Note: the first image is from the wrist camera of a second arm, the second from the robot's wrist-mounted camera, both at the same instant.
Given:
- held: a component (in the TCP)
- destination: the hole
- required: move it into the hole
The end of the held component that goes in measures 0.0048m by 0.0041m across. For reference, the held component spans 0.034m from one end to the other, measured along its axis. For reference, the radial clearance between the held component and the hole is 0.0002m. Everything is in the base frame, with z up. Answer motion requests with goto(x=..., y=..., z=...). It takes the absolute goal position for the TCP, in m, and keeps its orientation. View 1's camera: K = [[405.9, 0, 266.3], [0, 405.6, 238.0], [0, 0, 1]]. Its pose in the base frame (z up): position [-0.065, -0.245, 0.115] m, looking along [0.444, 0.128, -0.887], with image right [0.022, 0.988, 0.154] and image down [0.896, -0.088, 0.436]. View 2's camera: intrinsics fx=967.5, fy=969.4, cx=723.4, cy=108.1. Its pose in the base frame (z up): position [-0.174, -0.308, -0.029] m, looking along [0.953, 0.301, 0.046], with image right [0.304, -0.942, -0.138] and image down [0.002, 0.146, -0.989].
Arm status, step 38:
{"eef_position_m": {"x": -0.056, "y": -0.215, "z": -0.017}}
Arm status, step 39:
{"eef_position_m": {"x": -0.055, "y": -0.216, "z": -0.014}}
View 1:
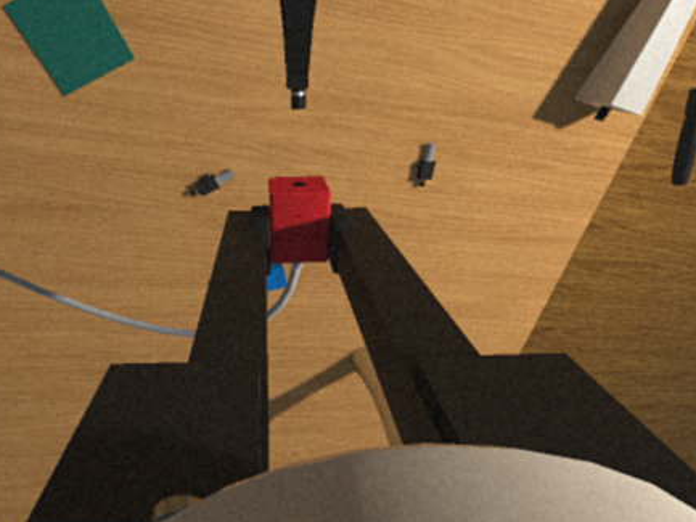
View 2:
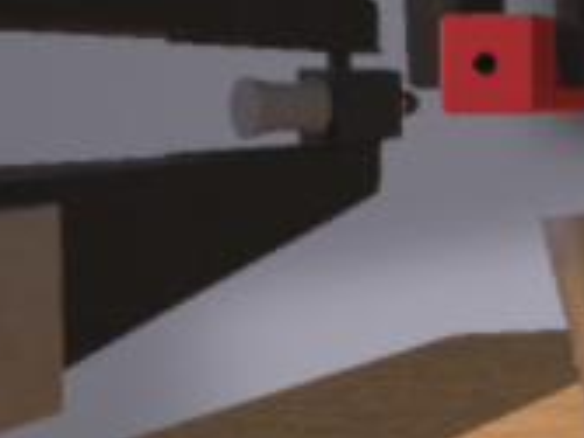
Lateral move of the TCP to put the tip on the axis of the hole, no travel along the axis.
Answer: goto(x=-0.055, y=-0.217, z=-0.007)
